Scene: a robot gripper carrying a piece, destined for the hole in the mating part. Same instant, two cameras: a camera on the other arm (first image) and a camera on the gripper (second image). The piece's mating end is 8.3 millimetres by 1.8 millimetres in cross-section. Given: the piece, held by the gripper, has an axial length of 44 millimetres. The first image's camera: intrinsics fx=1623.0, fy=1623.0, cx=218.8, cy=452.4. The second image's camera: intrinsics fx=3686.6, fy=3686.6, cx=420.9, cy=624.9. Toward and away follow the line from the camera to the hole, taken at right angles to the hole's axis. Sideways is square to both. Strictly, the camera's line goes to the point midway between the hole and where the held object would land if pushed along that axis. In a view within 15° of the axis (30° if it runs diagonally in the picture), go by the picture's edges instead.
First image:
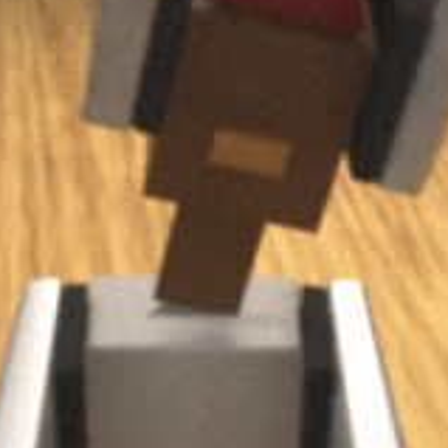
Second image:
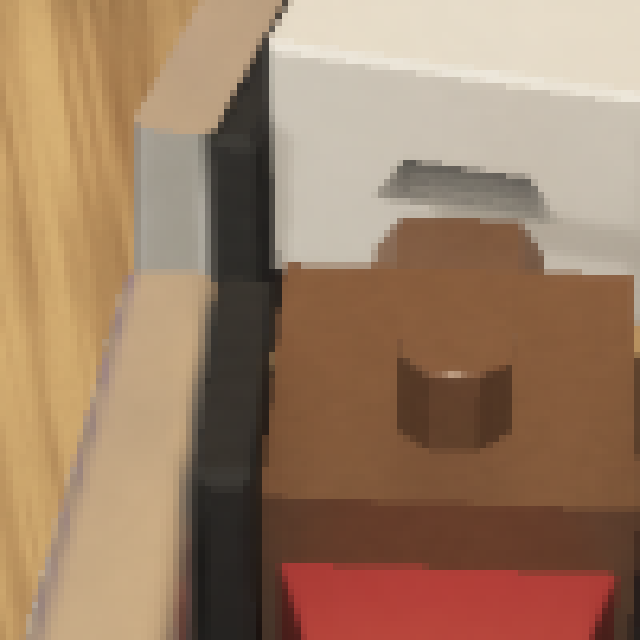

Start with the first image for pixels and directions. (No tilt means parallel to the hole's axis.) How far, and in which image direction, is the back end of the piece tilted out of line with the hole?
13° to the right
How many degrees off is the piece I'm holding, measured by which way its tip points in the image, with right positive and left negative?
-13°
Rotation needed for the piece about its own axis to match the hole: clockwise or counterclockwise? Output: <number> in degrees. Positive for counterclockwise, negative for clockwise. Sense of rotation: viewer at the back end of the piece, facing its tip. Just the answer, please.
1
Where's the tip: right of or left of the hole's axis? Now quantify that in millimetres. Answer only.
0 mm
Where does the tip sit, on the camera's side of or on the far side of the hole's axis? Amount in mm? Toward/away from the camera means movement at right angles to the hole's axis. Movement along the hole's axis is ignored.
Camera's side, 1 mm
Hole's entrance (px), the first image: (194, 310)
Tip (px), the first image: (195, 304)
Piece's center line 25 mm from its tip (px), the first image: (262, 59)
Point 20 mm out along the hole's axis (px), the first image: (195, 114)
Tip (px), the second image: (459, 233)
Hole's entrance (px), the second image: (466, 190)
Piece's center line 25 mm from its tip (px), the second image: (448, 551)
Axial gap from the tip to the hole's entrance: 2 mm
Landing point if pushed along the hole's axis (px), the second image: (467, 216)
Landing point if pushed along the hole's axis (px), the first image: (195, 318)
